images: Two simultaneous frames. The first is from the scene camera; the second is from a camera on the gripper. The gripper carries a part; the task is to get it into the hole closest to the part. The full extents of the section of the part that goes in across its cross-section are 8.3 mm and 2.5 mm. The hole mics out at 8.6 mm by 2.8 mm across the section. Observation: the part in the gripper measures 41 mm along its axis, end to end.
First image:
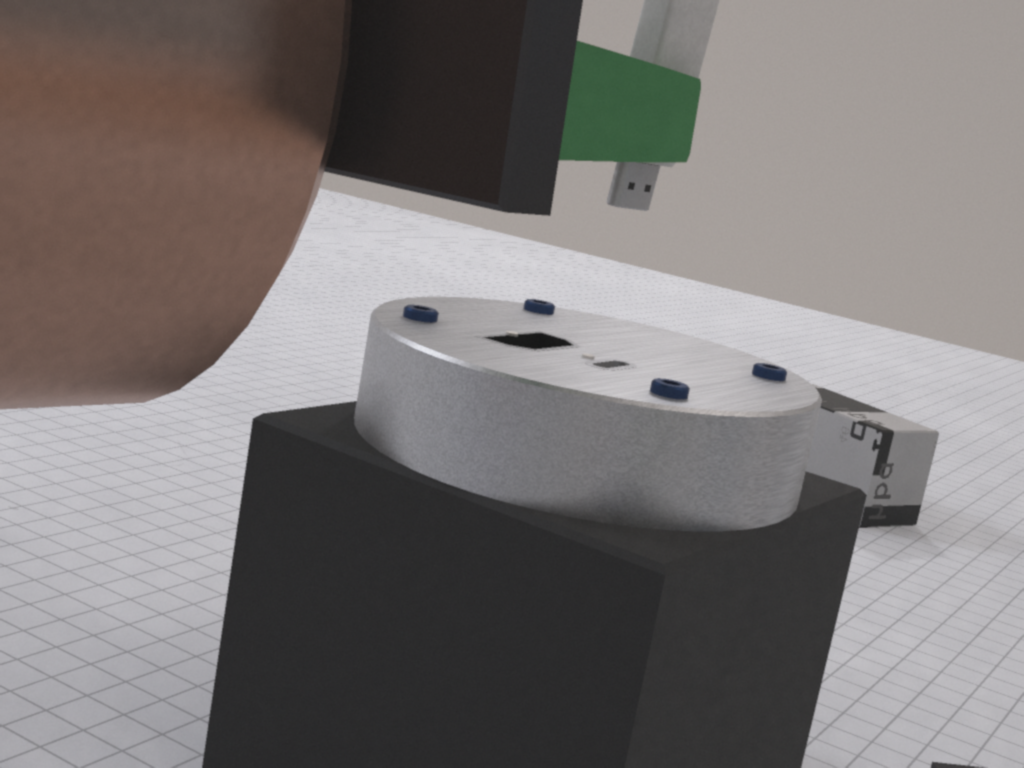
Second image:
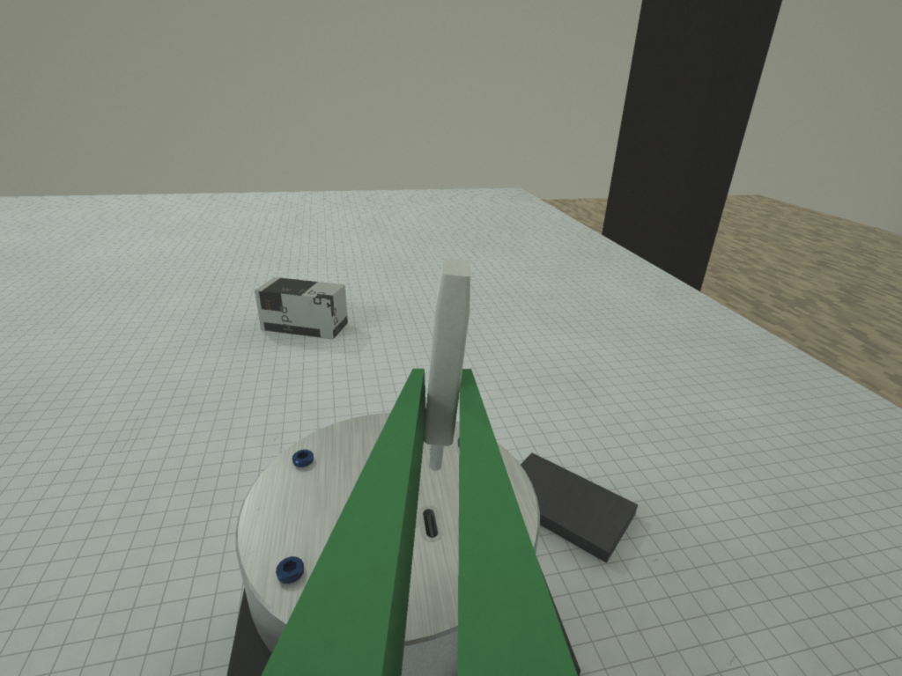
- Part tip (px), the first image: [627, 207]
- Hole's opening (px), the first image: [611, 364]
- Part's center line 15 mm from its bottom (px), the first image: [654, 105]
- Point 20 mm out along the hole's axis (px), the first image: [637, 234]
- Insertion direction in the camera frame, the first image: [-0.18, 0.96, 0.21]
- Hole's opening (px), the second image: [430, 523]
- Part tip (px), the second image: [435, 457]
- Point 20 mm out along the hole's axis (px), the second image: [431, 456]
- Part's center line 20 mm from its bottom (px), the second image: [445, 373]
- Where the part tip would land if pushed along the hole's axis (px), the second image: [434, 539]
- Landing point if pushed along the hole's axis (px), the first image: [596, 366]

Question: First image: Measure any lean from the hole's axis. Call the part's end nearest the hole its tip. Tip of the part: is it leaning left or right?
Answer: Left.

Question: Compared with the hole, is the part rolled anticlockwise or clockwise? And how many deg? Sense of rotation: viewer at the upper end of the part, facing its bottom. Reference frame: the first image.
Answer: 11 degrees clockwise

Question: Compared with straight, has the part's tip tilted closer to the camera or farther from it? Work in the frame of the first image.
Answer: Farther from the camera.

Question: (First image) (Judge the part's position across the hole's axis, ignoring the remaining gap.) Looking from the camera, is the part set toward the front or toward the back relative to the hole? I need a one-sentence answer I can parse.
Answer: It is set toward the front.

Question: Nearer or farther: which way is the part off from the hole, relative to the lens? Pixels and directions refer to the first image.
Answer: Nearer

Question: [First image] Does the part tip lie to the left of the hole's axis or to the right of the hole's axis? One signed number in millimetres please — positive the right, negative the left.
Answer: -2.2
